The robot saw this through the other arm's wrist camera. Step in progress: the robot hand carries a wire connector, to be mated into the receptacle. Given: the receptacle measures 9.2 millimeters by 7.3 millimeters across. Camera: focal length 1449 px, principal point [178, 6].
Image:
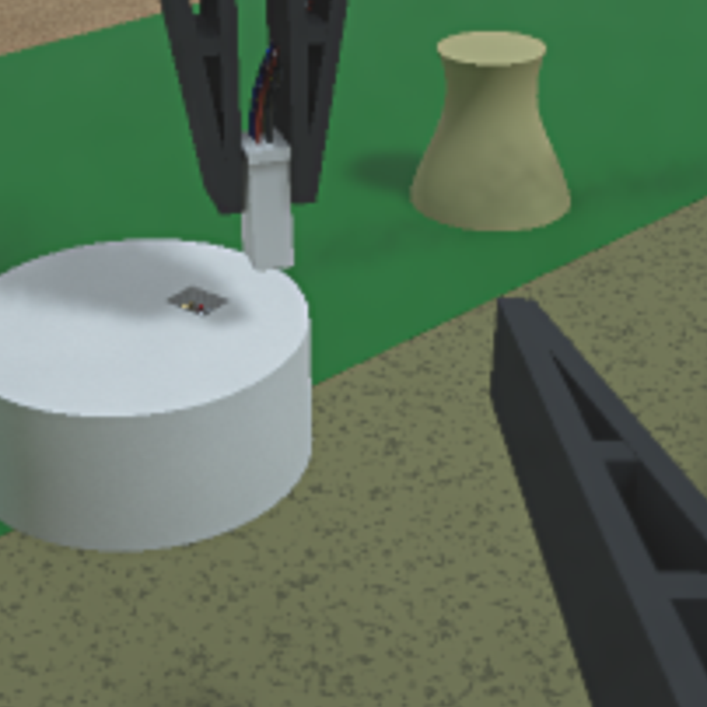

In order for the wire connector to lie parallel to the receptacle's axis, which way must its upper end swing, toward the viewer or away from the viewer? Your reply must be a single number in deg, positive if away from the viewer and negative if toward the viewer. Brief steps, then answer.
If it were straight, the wire connector would be seen about 64° from end-on
It's seen about 65° from end-on
Its upper end leans 65 - 64 = 1° away from the viewer, so its tip points toward the viewer
Final answer: -1
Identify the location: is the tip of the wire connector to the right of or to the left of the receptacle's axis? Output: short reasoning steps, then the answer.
Tip at [268, 259], receptacle at [197, 300]
Gap along the axis ≈ 12.2 mm
Pushed straight in, it lands at [270, 325]
Its miss has a component of 72.2 px to the right
Scale that way ≈ 5.86 px/mm
Offset = 72.2 / 5.86 = 12.3 mm
Final answer: Right
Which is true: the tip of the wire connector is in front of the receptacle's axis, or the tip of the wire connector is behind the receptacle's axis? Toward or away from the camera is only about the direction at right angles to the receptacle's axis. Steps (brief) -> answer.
Tip at [268, 259], receptacle at [197, 300]
Gap along the axis ≈ 12.2 mm
Pushed straight in, it lands at [270, 325]
Its miss has a component of 27.3 px toward the viewer
Scale that way ≈ 2.85 px/mm
Offset = 27.3 / 2.85 = 9.6 mm
Final answer: In front
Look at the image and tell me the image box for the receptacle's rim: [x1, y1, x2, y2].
[163, 285, 231, 316]
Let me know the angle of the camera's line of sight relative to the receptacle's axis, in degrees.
62
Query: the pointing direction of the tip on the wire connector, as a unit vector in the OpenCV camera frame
[0.07, 0.96, 0.26]
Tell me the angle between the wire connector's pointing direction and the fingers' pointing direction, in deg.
2
